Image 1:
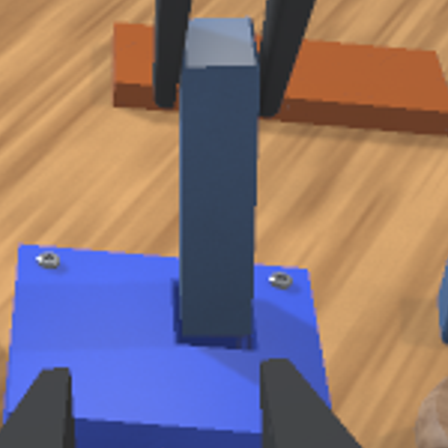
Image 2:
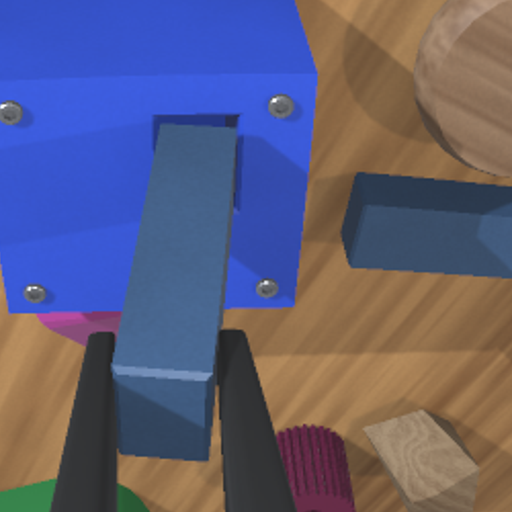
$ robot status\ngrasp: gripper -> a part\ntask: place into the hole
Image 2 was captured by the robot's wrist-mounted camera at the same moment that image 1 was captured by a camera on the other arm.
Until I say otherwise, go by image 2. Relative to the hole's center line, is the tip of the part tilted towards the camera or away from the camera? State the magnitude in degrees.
1° towards
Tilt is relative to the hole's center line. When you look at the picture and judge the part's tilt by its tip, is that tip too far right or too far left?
The tip is too far right.
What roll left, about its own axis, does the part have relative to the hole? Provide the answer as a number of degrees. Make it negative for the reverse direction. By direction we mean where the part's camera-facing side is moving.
0
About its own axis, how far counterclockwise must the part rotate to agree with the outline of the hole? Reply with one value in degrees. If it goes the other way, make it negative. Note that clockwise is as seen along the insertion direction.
0
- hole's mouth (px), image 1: (213, 314)
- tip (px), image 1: (214, 308)
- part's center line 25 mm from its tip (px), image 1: (216, 186)
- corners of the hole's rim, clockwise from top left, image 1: (175, 281), (246, 287), (254, 348), (179, 342)
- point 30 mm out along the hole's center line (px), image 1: (239, 166)
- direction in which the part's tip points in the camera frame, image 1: [0.04, 0.79, 0.61]
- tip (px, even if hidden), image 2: (198, 167)
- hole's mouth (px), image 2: (197, 166)
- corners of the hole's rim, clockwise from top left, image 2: (157, 119), (239, 117), (235, 210), (159, 211)
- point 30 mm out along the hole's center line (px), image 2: (208, 290)
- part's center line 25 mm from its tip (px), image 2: (183, 272)
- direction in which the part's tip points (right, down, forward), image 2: [0.13, -0.73, 0.67]
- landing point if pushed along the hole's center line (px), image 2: (198, 164)
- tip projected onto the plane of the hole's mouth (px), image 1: (213, 313)
